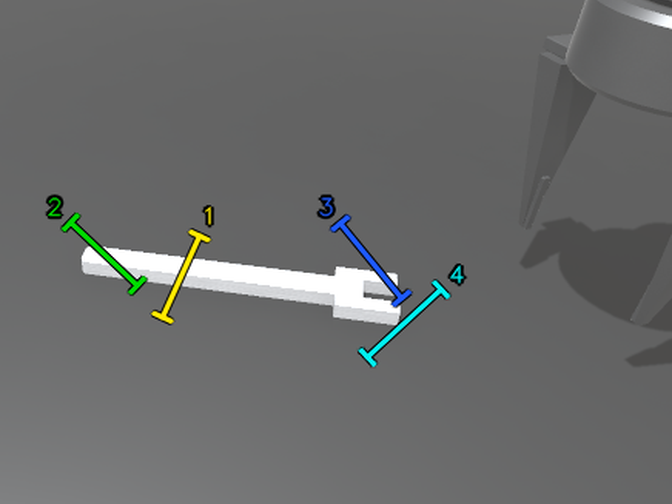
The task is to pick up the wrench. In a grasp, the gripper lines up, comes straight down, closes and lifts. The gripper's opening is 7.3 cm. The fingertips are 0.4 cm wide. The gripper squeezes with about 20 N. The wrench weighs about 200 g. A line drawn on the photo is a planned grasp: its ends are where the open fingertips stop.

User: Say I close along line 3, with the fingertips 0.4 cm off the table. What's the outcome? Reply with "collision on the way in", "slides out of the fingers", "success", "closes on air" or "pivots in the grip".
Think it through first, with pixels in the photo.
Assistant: Open fingertips: [340, 223] and [401, 298]
Way in: clear.
The fingers overlap it by 0.5 cm from their tips.
Width at the pads: 1.0 cm
Once gripped, the pads press on it about 15° from head-on.
Weight: about 200 g
Center of mass: [251, 280], 7.9 cm horizontally from the middle of where it's gripped
That's more twist than the pads can resist.
Answer: pivots in the grip
